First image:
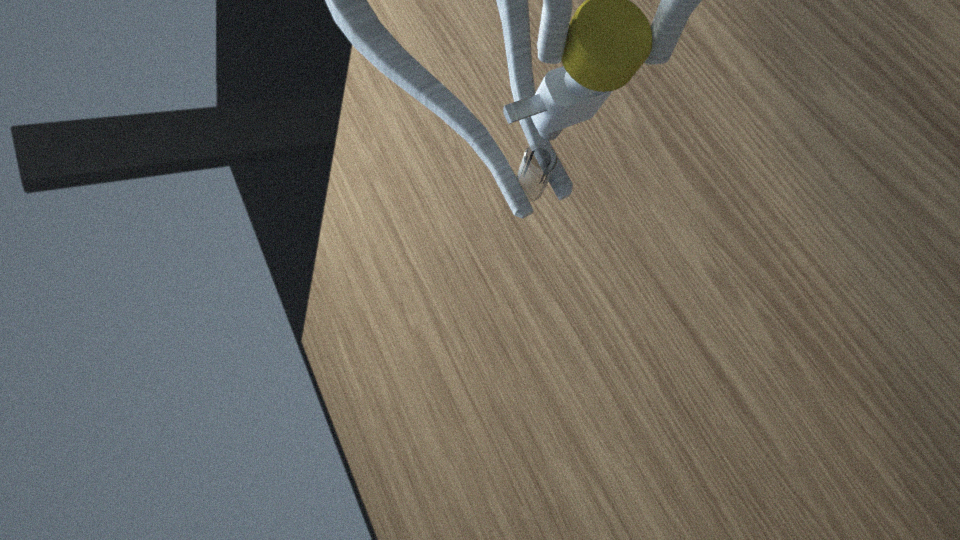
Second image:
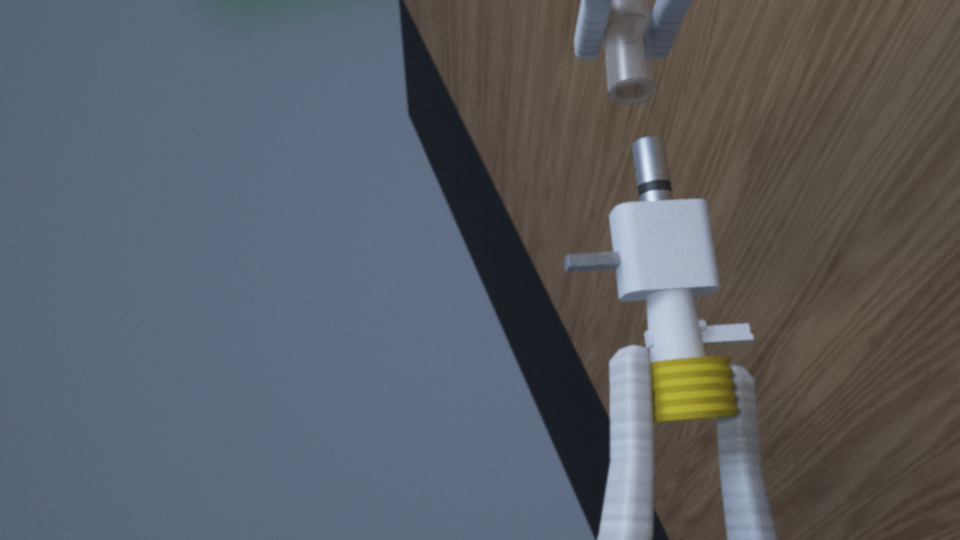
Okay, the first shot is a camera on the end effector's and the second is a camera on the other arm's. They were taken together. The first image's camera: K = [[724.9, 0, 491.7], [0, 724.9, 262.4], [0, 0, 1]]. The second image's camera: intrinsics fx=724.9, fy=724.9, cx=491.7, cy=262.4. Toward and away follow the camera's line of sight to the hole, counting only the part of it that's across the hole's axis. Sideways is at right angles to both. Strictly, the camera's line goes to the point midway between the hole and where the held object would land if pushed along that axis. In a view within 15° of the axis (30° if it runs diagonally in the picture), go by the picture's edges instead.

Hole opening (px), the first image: (540, 158)
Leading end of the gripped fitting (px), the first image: (548, 130)
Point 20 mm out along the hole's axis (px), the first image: (553, 127)
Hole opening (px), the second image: (633, 92)
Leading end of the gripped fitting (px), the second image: (648, 142)
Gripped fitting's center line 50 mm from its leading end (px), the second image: (685, 416)
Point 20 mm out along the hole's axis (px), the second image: (640, 186)
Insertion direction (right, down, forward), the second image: [-0.01, -0.95, 0.32]
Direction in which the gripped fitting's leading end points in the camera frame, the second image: [-0.07, -0.97, 0.25]
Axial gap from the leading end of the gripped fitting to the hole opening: 12.1 mm
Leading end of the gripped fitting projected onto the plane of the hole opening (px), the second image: (643, 85)
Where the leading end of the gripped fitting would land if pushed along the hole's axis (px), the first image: (541, 148)

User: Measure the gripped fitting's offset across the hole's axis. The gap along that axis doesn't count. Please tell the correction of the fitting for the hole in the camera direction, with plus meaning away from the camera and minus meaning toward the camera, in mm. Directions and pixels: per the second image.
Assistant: +2.1 mm

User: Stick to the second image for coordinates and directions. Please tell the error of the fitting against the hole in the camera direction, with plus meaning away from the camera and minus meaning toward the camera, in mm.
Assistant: -2.1 mm

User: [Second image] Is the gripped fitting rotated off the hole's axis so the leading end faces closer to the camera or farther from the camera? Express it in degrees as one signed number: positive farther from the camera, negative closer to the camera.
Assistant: -5

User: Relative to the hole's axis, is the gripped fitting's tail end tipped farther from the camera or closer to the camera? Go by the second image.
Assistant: Farther

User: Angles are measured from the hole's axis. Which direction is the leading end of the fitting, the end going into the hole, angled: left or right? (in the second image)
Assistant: left

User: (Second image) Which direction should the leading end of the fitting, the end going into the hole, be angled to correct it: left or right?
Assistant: right

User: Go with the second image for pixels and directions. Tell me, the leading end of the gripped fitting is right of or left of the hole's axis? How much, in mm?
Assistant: Right, 2.1 mm

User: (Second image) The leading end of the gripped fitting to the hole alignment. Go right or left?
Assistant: Left
